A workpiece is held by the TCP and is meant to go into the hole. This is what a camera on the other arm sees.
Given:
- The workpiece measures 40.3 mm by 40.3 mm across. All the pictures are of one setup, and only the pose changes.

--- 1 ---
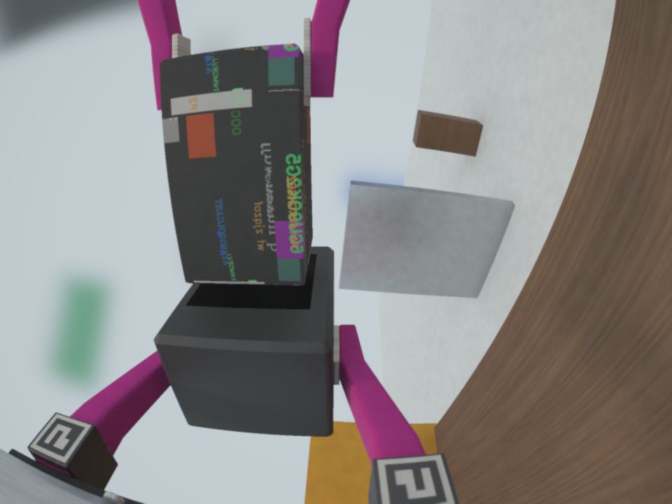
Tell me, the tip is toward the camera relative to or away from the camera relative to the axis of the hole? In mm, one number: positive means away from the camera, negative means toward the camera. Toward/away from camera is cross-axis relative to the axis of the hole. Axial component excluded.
0.0
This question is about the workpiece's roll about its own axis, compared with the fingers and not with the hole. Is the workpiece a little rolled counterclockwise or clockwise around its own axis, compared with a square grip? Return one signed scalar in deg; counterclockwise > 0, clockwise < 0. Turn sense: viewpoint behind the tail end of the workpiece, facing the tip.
0
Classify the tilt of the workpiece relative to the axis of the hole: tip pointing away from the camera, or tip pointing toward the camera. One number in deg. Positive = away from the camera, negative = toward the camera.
0
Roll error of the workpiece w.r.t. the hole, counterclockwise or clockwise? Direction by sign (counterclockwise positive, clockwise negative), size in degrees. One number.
0
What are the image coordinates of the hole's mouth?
(257, 277)

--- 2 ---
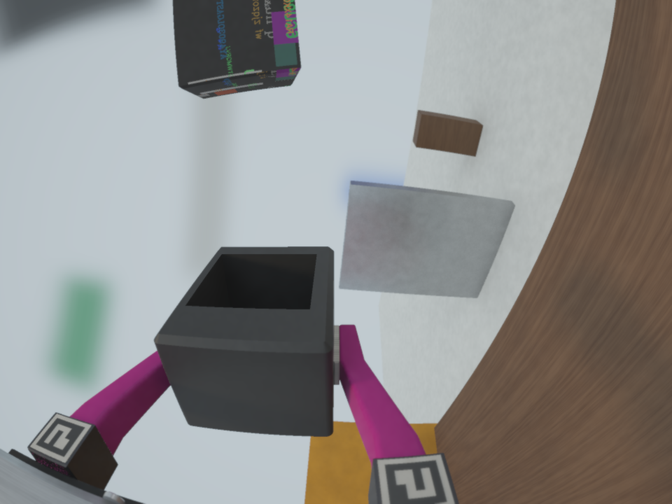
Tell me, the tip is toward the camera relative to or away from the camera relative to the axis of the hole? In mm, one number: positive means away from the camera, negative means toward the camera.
17.6
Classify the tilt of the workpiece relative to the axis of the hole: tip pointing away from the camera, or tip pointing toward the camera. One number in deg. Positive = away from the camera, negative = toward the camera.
-3
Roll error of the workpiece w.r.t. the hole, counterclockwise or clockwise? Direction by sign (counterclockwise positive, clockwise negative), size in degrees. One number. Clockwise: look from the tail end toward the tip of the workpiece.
11
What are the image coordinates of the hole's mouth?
(257, 277)

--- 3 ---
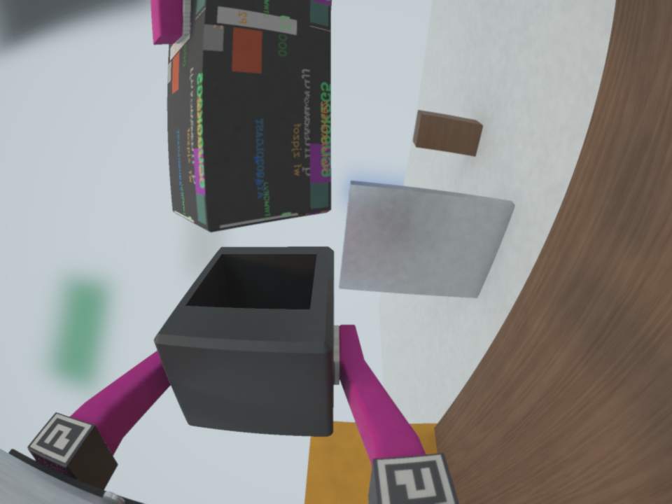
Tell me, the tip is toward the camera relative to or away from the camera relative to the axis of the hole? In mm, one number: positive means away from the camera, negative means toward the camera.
-6.9
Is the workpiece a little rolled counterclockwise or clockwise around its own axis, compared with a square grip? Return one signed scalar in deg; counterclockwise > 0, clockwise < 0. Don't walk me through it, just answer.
0
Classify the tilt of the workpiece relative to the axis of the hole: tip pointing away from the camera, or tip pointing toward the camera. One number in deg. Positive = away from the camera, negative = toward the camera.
-6
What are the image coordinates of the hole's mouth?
(257, 277)
